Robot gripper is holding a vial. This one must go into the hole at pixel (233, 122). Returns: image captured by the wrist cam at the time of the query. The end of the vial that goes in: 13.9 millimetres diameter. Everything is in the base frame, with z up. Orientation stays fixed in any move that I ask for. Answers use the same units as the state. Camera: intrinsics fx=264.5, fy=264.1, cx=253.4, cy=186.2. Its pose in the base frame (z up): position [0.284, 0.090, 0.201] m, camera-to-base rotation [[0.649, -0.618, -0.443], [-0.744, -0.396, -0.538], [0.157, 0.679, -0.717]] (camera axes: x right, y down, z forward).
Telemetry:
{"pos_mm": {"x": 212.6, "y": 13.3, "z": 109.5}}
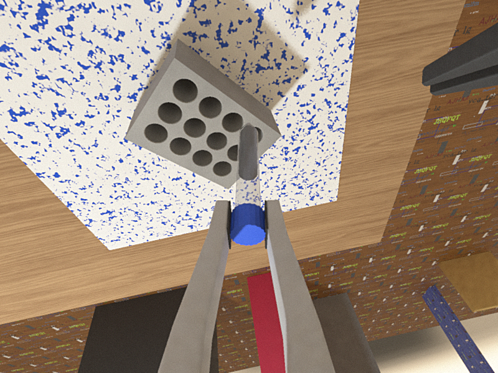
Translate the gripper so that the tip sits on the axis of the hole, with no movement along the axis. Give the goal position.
{"x": 200.7, "y": 16.8, "z": 109.5}
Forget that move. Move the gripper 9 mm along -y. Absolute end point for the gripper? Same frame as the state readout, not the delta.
{"x": 212.6, "y": 4.3, "z": 109.5}
